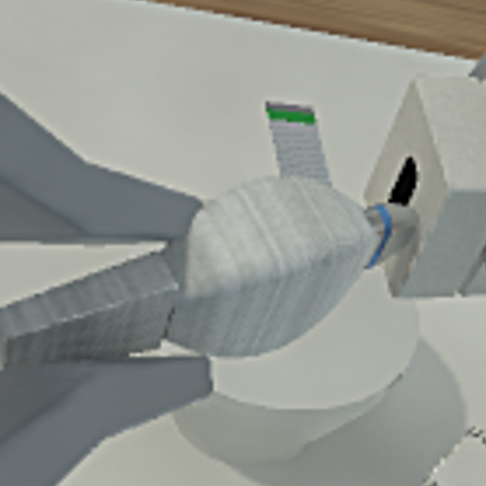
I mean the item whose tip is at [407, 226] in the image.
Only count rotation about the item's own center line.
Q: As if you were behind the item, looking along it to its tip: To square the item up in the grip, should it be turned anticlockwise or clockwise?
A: clockwise
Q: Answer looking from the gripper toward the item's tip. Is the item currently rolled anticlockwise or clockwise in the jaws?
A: anticlockwise
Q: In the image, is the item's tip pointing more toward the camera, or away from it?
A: away
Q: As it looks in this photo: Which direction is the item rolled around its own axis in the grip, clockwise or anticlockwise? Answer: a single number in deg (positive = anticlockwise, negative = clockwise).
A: +32
